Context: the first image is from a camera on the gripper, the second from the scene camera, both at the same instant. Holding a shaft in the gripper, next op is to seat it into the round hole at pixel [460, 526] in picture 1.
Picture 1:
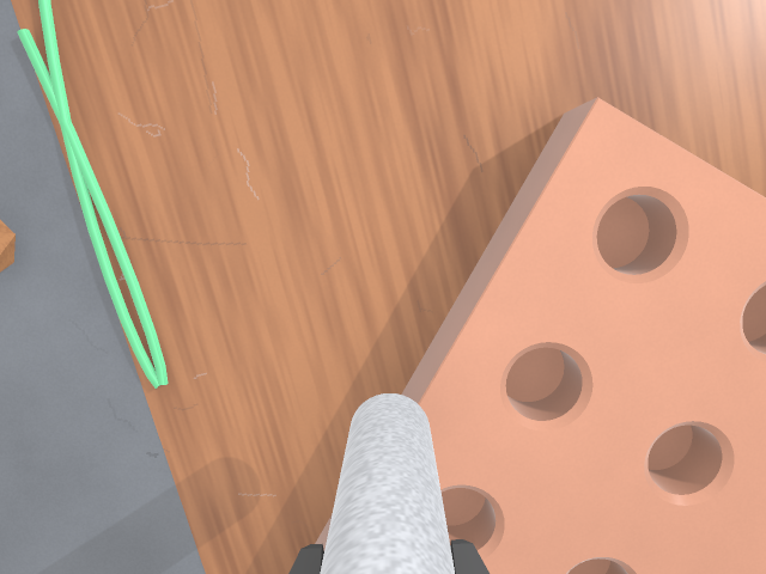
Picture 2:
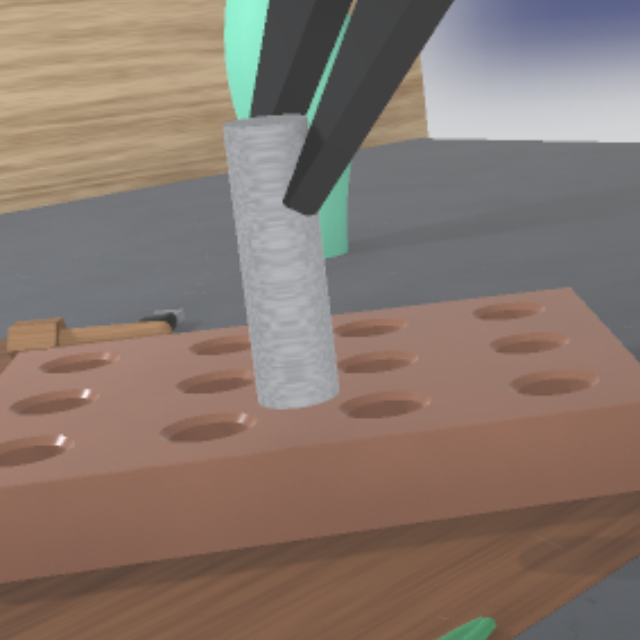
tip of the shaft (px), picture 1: (390, 431)
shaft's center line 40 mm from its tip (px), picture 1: (388, 532)
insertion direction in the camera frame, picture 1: [-0.01, -0.16, 0.99]
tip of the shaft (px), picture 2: (298, 395)
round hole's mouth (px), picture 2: (384, 404)
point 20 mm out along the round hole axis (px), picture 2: (376, 330)
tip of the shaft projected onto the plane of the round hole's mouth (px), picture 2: (305, 454)
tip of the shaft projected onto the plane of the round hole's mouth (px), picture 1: (388, 408)
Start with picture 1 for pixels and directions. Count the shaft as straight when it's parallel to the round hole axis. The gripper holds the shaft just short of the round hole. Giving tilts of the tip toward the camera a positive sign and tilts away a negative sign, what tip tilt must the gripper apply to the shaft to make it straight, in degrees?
+1.5°
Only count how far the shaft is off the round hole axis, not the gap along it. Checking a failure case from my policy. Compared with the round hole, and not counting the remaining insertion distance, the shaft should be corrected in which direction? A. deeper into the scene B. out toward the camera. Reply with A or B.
A
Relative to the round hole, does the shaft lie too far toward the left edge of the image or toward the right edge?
It lies too far toward the left edge.
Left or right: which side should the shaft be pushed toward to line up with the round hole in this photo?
right
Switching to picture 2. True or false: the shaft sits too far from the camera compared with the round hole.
False
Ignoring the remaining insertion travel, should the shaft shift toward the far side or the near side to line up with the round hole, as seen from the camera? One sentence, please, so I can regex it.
It should shift toward the far side.
